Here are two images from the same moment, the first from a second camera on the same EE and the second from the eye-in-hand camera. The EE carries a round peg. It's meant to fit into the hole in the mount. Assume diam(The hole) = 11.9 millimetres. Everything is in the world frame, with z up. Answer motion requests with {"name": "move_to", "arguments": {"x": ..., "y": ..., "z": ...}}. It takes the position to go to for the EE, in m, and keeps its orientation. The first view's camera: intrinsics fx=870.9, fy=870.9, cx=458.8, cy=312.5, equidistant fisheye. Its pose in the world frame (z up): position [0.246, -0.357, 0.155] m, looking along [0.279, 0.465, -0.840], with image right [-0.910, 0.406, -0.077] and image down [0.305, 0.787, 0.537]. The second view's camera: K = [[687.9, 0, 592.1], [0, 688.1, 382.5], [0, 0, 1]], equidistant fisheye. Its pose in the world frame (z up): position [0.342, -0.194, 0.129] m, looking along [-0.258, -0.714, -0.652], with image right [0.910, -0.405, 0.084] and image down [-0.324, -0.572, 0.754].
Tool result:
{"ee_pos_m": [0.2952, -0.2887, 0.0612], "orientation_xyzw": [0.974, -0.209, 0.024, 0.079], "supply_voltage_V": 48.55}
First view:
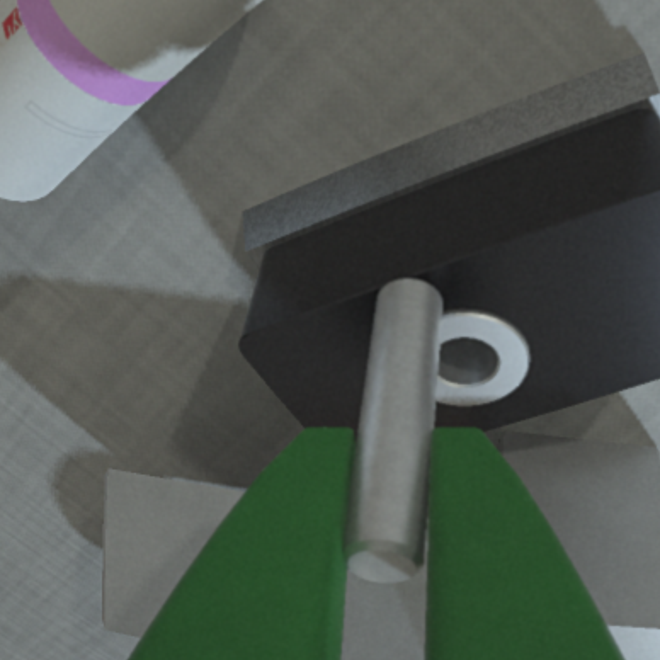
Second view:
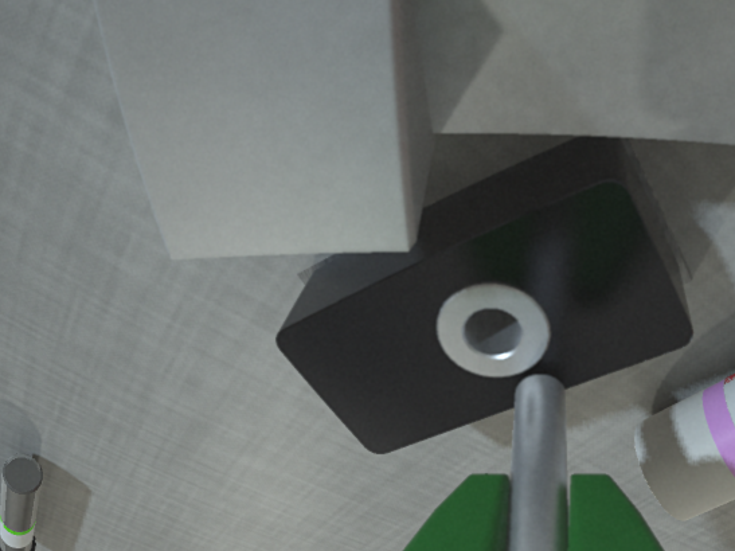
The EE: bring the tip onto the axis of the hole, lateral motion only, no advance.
{"name": "move_to", "arguments": {"x": 0.2933, "y": -0.2713, "z": 0.0581}}
